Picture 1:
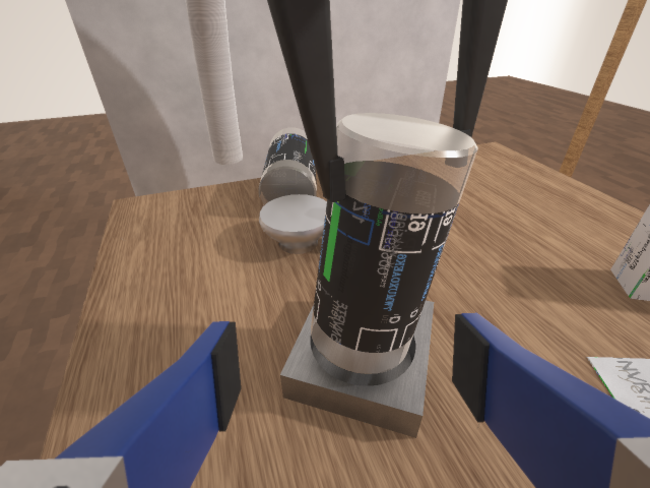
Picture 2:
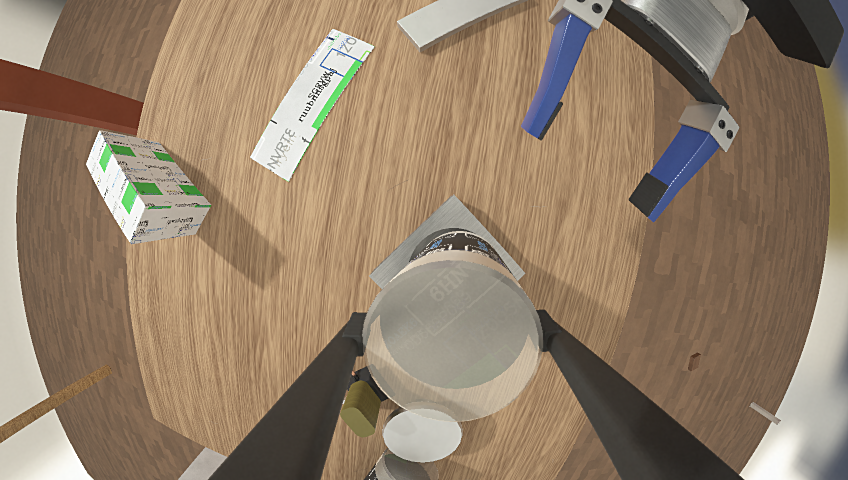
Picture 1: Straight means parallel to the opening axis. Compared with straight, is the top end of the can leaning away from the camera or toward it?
Away

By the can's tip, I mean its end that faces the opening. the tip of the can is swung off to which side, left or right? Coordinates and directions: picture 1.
left

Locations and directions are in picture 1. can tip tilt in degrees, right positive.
-7

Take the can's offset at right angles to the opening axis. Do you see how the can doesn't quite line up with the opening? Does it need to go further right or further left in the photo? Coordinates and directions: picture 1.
It needs to go further right.

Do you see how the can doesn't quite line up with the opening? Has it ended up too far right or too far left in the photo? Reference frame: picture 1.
It's ended up too far left.

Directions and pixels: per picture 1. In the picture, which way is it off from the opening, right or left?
left

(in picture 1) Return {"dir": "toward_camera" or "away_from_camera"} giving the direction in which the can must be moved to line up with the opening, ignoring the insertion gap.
{"dir": "away_from_camera"}
